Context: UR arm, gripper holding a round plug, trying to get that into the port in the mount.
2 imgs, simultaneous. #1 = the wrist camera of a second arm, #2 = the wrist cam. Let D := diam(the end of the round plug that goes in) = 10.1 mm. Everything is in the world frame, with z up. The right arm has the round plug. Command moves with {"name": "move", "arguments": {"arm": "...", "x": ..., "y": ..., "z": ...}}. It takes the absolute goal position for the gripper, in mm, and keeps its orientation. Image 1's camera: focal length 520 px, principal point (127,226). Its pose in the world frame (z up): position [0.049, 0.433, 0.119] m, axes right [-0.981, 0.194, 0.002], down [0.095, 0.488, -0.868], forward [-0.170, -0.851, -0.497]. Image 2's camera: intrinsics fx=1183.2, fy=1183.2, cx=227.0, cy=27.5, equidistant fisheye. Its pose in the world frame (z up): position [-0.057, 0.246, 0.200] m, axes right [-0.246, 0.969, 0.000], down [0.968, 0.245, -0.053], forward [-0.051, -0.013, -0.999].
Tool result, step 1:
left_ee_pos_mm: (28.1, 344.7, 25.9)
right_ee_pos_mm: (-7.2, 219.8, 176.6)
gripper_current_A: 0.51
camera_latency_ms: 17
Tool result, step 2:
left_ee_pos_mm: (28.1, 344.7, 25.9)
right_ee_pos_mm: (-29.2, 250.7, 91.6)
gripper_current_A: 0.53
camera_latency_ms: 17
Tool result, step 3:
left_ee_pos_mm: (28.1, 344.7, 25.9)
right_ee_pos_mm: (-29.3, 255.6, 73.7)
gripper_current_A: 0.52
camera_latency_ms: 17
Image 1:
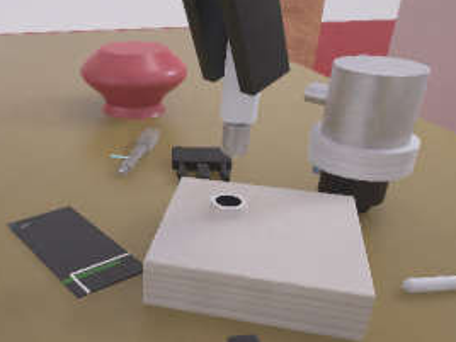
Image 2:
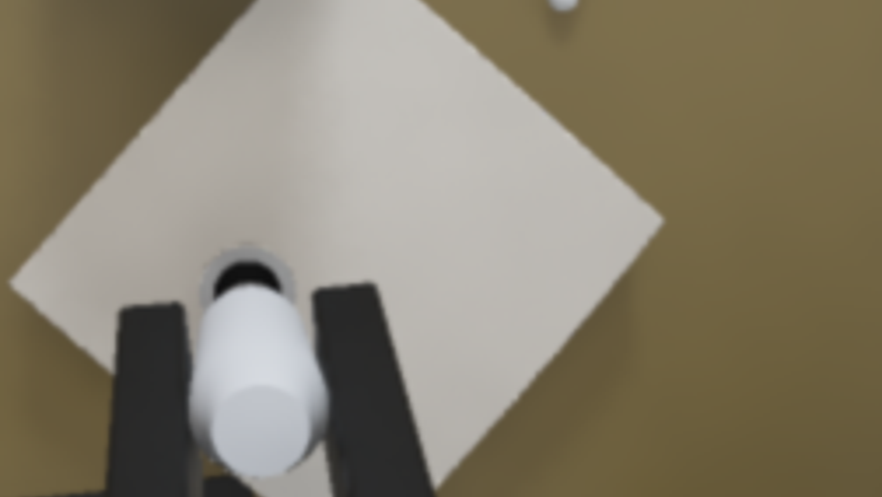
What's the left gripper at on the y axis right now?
344.7 mm

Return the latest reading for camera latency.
17 ms

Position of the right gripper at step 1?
(-7.2, 219.8, 176.6)

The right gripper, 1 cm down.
{"name": "move", "arguments": {"arm": "right", "x": -29.3, "y": 255.6, "z": 63.7}}
